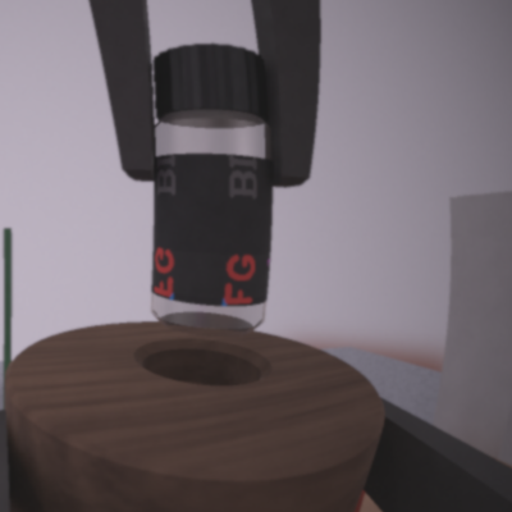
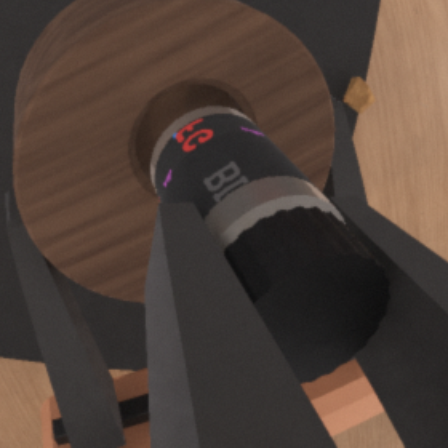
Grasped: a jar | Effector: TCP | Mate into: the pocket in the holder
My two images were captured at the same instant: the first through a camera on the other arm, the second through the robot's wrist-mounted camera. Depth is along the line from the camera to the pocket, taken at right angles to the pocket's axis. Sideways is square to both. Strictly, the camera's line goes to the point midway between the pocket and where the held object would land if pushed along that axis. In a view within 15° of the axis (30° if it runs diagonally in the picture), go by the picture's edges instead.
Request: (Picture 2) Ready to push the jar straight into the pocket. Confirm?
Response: Yes. It's lined up and straight, so push it straight in.
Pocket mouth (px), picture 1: x=203, y=359
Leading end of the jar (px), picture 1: x=206, y=323
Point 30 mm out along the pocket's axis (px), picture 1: x=213, y=211
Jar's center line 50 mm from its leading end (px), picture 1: x=209, y=73
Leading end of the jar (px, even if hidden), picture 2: x=205, y=158
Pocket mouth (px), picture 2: x=195, y=143
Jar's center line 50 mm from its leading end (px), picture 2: x=308, y=314
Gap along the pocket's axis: 8 mm
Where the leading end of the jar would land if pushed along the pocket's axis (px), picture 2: x=195, y=143
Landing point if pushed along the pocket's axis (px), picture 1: x=203, y=358
